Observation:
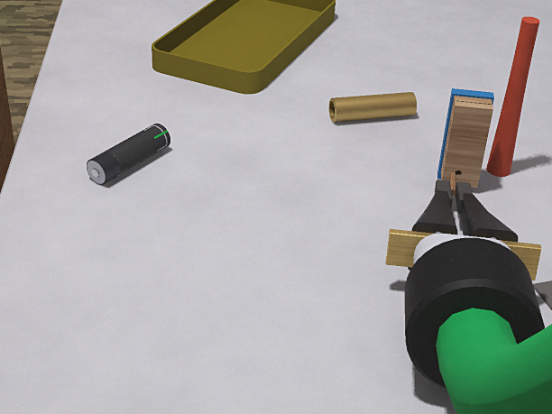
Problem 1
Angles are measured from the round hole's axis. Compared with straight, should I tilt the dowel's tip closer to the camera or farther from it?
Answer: Closer to the camera.
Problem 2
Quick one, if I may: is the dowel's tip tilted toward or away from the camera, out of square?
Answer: Away
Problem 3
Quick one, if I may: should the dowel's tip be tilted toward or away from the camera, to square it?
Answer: Toward
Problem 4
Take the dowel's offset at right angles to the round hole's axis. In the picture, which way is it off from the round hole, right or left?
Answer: left
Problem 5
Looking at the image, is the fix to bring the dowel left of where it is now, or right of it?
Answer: The fix is to bring it right.
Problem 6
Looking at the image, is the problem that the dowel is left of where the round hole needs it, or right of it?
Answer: It's left of it.
